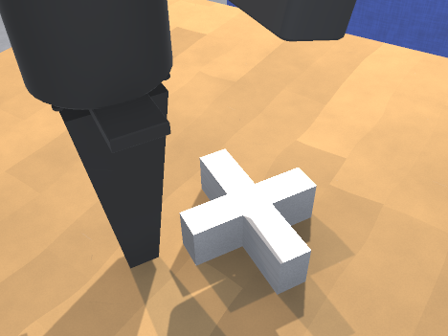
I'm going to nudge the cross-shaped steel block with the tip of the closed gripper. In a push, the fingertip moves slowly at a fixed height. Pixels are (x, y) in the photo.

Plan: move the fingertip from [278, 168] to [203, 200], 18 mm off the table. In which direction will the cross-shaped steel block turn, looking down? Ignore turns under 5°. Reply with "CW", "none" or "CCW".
CCW

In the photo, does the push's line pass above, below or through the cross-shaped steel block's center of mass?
Above it

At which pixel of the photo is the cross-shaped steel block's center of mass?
[248, 215]
